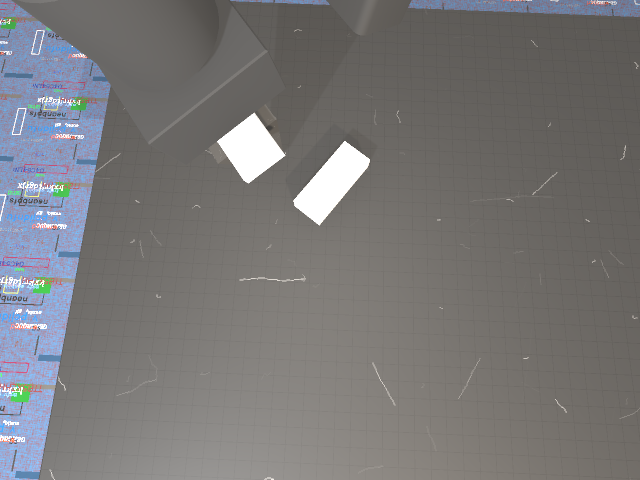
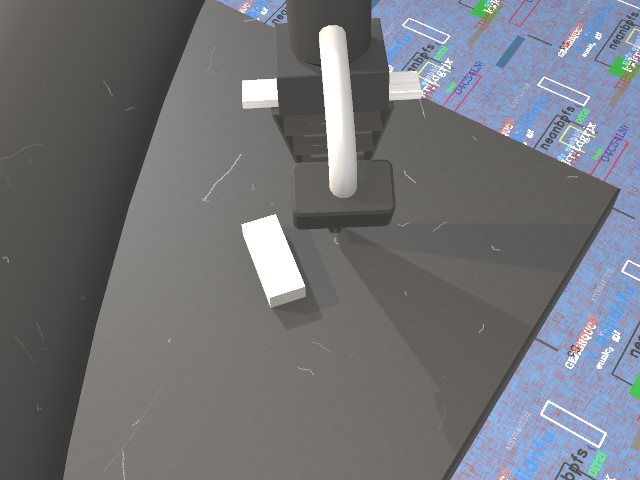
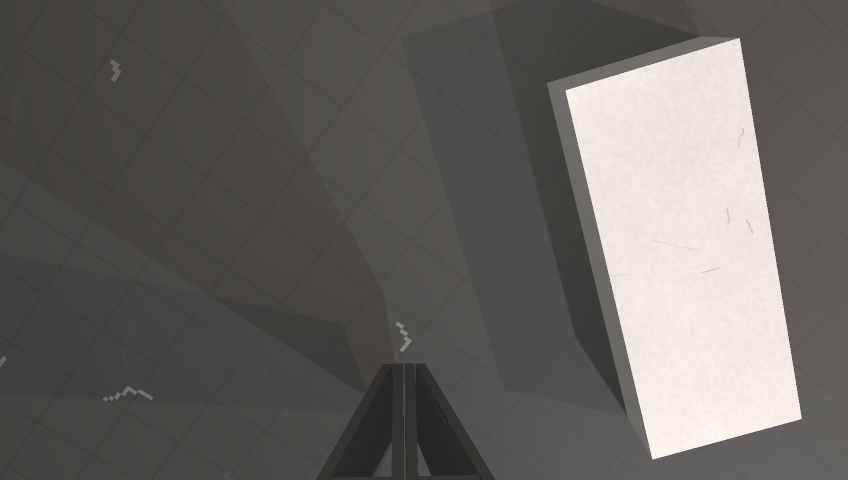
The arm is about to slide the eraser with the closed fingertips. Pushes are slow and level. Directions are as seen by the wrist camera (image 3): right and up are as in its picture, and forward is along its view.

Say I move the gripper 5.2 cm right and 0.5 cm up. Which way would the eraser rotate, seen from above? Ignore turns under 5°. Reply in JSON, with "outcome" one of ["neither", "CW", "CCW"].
{"outcome": "CCW"}

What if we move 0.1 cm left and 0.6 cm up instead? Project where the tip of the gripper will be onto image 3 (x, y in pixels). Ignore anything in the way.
(398, 360)

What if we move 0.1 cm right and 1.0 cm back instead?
(408, 417)
